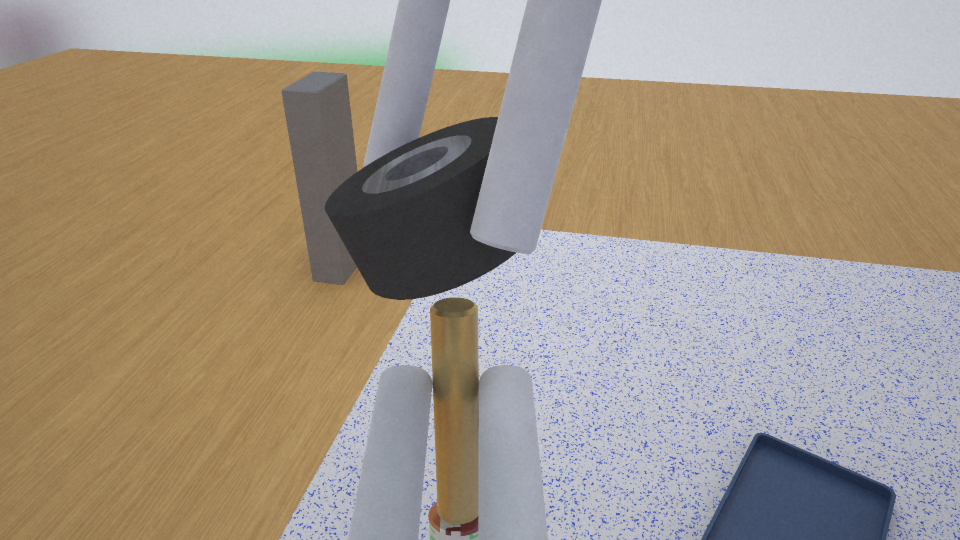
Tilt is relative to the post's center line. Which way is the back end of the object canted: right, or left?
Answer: It's canted left.
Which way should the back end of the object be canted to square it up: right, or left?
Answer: It should be canted right.
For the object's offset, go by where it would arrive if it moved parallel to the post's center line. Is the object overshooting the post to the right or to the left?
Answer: right
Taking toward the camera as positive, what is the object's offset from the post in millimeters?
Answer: 1.4 mm
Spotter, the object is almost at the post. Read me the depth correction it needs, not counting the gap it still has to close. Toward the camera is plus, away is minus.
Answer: -1.4 mm
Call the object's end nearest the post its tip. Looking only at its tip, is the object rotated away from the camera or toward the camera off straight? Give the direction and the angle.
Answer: Away from the camera, 8°
